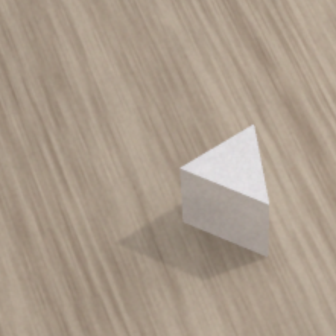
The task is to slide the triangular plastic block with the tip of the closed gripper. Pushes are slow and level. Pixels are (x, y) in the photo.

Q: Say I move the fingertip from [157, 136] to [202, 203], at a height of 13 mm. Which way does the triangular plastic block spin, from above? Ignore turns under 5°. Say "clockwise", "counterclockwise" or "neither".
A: counterclockwise

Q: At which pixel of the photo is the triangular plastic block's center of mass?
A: [234, 192]

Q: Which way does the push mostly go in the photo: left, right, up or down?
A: down
